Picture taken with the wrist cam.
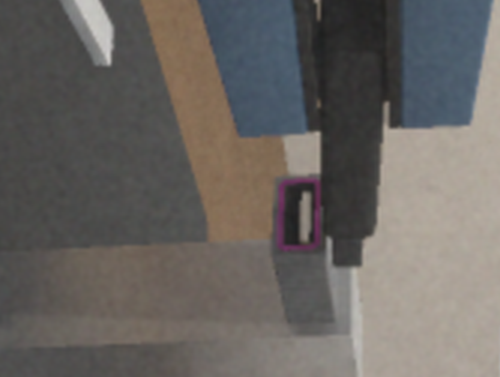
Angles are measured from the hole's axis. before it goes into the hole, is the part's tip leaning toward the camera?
no
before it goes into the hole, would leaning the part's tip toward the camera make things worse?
no
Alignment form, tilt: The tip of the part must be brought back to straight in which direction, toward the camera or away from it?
The tip must be brought back 5° toward the camera.
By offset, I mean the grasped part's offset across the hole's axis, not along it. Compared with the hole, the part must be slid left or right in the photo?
Left
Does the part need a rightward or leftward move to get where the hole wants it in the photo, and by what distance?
Leftward, 7 mm
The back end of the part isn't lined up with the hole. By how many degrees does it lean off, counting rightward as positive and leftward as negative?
+5°
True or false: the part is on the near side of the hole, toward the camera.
True
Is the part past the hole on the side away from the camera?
No
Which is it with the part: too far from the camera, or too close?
Too close to the camera, 7 mm.
